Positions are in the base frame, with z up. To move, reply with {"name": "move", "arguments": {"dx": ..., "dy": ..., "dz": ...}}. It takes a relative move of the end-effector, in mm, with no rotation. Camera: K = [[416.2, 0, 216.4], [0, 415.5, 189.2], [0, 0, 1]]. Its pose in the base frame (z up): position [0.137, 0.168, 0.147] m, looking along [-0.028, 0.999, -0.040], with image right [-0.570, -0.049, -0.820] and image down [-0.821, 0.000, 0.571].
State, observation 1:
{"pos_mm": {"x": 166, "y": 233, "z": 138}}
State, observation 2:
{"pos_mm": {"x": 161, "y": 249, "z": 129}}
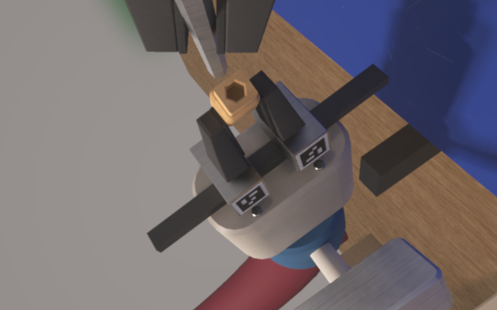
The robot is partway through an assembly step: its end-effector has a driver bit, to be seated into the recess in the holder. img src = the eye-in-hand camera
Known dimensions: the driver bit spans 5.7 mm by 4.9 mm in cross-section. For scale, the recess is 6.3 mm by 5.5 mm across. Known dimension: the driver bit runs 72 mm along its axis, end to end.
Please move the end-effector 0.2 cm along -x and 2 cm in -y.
{"name": "move", "arguments": {"dx": -2, "dy": -20, "dz": 0}}

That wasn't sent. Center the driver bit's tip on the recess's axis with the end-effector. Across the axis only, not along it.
{"name": "move", "arguments": {"dx": -7, "dy": 0, "dz": -2}}
